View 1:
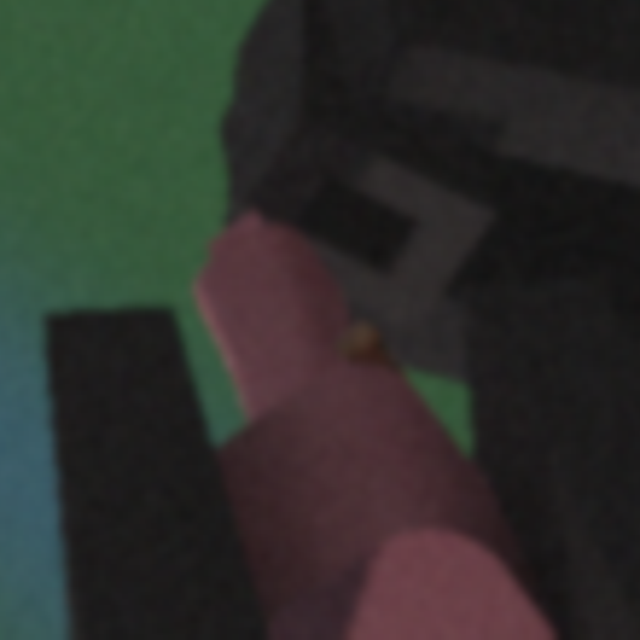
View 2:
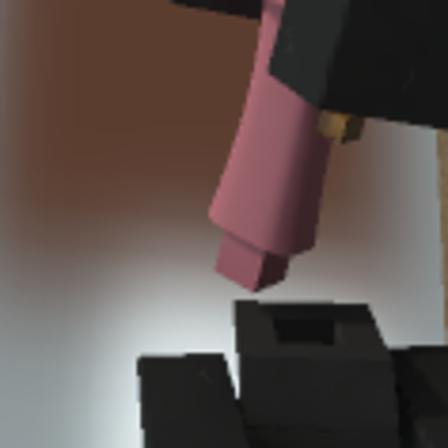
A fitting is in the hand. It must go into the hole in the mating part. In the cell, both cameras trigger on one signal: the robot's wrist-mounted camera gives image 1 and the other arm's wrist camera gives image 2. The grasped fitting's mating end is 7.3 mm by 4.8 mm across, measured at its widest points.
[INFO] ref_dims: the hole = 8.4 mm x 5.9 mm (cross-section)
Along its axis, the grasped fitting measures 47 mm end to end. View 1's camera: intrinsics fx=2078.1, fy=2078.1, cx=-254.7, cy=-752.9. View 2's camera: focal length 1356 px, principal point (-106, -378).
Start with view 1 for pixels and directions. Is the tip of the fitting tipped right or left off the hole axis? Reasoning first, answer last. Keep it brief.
Tip at (256, 260)
30 mm back along its center line: (346, 502)
If it were straight, that would be at (243, 585)
The difference has a component of 104.1 px right
At about 15.39 px/mm, that's 104.1 / 15.39 = 6.8 mm
Its tail end leans asin(6.8 / 30) = 13° that way, so its tip points left
Answer: left

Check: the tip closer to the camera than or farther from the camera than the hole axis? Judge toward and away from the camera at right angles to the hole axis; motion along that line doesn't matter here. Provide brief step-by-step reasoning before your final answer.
View 1: tip at (256, 260), hole at (356, 225)
View 2: tip at (249, 276), hole at (307, 328)
Let g be the gap along the axis, d the offset away from view 1's camera, and s the offset to the right in view 1
s ≈ -7.9 mm
In view 1 it looks 3.4 mm out along the axis: 0.66 g + 0.75 d + 0.02 s = 3.4
In view 2 it looks 4.7 mm out along the axis: 0.95 g - 0.15 d - 0.26 s = 4.7
Solving: g = 3.1 mm, d = 2.0 mm
Answer: farther

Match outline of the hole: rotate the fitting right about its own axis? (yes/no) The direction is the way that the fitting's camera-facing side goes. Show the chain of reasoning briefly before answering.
Across its tip, its midline runs from (232, 277) to (280, 243)
Matched to the hole, that would run from (244, 286) to (268, 234)
So it's rolled about 30° right
Answer: no

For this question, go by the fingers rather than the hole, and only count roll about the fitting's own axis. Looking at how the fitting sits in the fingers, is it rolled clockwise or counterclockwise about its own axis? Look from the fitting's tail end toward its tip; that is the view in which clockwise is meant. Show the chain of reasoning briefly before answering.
Across its tip, its midline runs from (232, 277) to (280, 243)
Square in the fingers, that would run from (226, 262) to (285, 258)
So it's rolled about 32° counterclockwise
Answer: counterclockwise

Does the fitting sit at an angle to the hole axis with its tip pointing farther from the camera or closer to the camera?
farther

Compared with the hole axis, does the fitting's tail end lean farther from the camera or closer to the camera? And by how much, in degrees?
closer, 14 degrees
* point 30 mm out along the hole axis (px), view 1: (363, 544)
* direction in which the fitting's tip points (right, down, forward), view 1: [0.04, -0.06, 1.00]
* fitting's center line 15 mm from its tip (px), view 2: (283, 142)
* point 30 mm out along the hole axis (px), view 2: (282, 27)
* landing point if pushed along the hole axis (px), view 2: (251, 306)
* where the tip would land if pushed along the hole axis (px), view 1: (257, 232)
